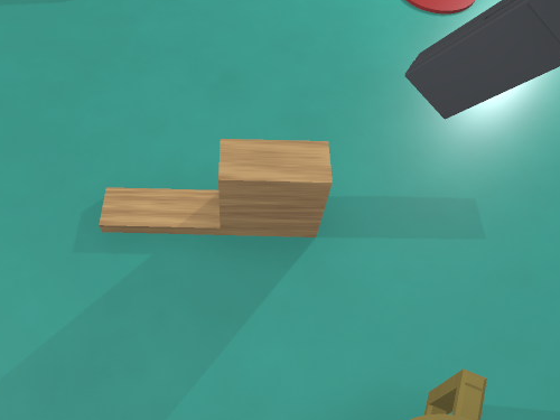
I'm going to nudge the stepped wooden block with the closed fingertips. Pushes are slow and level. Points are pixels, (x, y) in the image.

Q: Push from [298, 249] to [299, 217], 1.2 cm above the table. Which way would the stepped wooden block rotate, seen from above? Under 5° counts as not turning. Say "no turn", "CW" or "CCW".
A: CCW
